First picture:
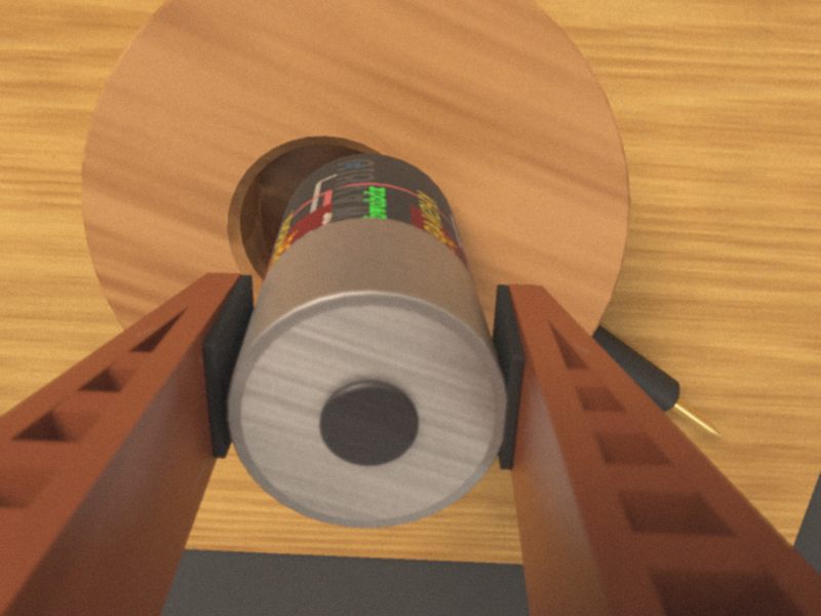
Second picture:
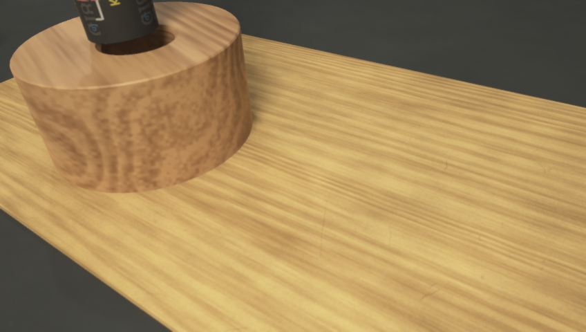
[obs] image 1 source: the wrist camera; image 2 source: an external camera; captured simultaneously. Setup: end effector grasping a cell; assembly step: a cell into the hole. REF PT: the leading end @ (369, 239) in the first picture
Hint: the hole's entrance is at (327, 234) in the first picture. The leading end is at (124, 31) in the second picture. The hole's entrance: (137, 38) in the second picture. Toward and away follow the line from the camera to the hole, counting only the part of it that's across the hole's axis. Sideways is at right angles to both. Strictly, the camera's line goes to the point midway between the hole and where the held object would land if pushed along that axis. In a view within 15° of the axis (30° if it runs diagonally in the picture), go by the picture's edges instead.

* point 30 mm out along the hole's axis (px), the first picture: (308, 300)
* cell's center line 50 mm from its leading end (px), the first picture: (369, 373)
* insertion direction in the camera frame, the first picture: [-0.01, -0.43, 0.90]
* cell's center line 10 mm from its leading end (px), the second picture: (117, 10)
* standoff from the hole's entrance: 2.3 mm
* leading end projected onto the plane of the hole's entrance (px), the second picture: (125, 36)
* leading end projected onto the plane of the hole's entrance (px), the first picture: (369, 235)

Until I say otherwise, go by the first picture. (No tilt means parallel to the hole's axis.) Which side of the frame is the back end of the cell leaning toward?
Right

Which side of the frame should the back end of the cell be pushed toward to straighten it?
Left
